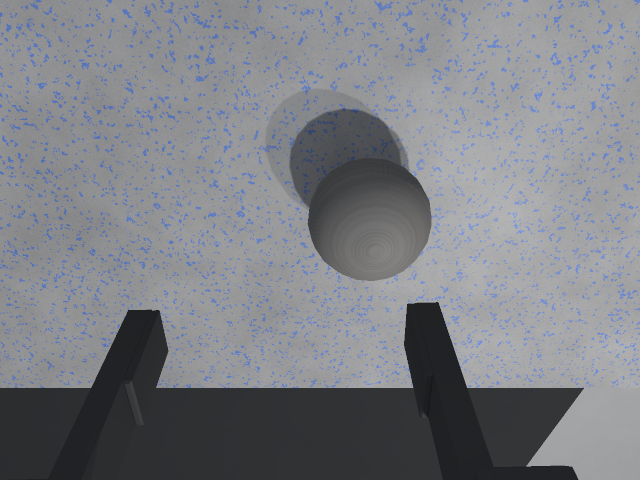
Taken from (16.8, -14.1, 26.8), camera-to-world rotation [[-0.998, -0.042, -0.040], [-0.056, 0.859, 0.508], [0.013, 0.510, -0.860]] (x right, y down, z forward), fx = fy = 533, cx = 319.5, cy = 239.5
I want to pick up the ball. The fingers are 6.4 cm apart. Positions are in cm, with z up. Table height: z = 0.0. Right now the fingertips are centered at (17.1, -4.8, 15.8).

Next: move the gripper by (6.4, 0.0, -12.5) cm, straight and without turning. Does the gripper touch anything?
No

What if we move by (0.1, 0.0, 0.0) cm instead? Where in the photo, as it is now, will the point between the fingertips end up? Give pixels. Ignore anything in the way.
(282, 327)

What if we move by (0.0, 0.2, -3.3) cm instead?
(289, 265)

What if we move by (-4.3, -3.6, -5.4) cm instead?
(428, 137)

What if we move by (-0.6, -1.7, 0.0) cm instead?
(310, 274)

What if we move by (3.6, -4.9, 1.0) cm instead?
(108, 165)

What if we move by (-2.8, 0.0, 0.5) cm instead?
(391, 344)

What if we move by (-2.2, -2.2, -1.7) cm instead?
(369, 228)

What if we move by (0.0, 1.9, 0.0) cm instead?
(283, 379)
